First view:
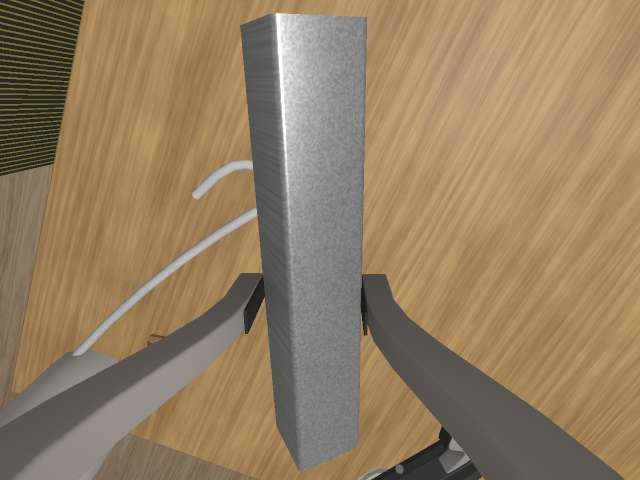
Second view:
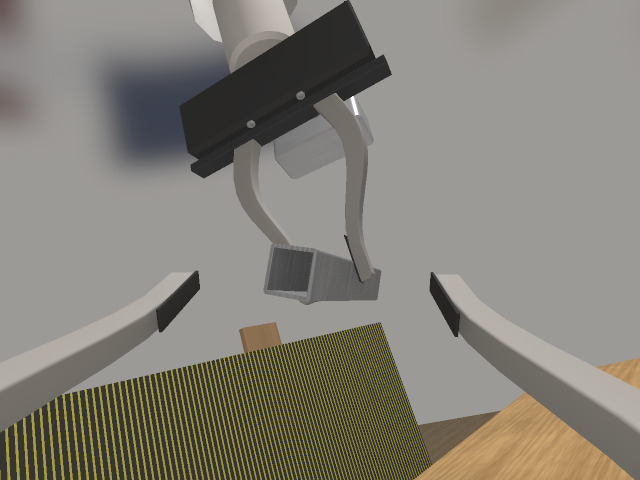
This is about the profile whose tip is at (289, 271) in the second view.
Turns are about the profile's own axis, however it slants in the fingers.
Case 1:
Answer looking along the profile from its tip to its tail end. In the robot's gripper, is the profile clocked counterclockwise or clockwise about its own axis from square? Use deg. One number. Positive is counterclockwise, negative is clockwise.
-30
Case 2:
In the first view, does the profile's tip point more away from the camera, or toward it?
Away
